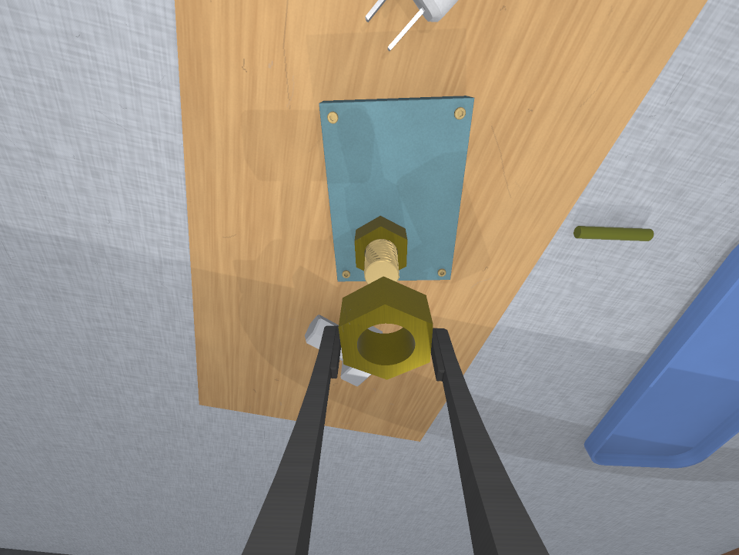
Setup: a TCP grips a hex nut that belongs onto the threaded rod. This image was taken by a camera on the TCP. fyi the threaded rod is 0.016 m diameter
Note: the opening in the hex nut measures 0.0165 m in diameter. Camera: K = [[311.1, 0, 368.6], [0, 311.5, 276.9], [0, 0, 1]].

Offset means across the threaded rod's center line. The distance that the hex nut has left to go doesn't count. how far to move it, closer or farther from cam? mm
farther, 10 mm
